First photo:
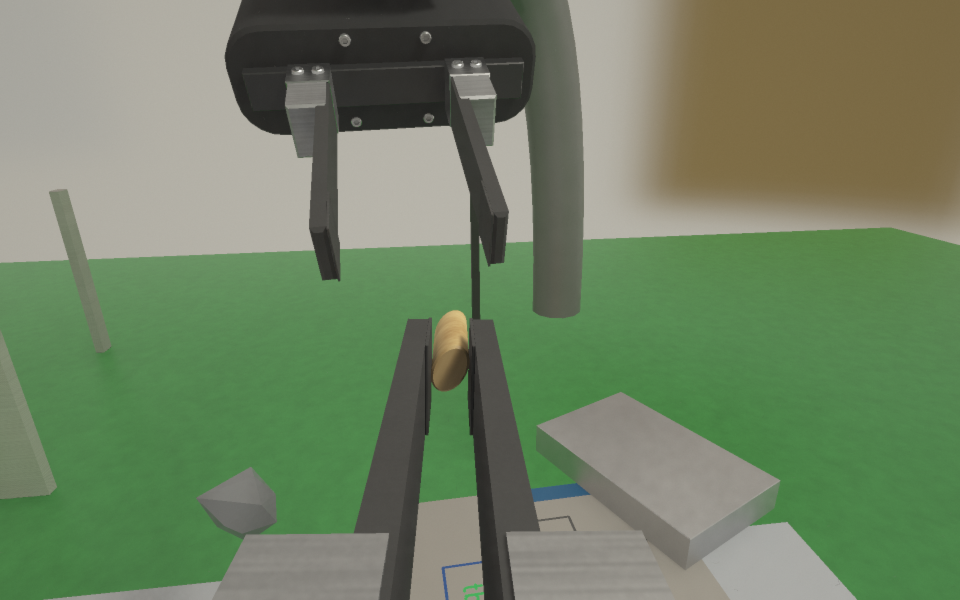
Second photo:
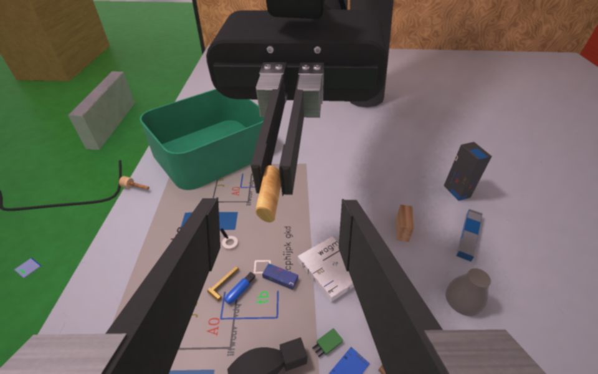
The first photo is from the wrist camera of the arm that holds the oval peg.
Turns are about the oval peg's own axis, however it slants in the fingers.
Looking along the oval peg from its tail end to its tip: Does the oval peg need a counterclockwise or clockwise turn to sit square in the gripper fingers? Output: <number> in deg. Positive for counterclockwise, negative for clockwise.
+25

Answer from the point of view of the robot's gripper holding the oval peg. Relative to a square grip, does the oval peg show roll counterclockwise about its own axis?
no
